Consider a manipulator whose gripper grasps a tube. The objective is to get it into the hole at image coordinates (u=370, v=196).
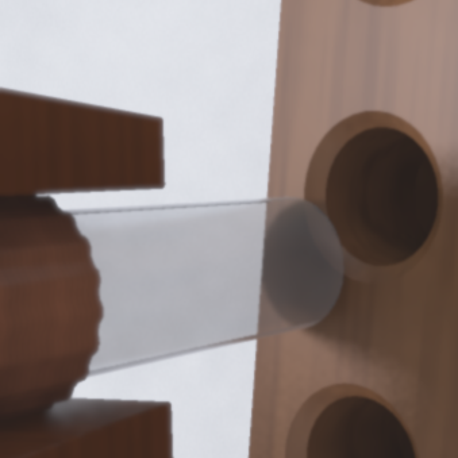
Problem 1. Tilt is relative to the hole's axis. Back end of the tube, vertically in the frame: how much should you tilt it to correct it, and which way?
2°, up
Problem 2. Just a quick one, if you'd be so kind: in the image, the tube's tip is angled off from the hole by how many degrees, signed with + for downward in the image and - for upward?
-2°
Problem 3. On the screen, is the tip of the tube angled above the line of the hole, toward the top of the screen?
Yes
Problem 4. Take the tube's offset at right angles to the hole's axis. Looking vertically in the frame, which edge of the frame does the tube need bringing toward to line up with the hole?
The top edge
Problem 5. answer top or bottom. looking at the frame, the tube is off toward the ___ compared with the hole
bottom
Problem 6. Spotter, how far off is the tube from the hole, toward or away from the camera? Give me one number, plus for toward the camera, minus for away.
-11.9 mm
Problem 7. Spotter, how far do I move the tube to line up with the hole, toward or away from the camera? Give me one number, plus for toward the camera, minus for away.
+11.9 mm
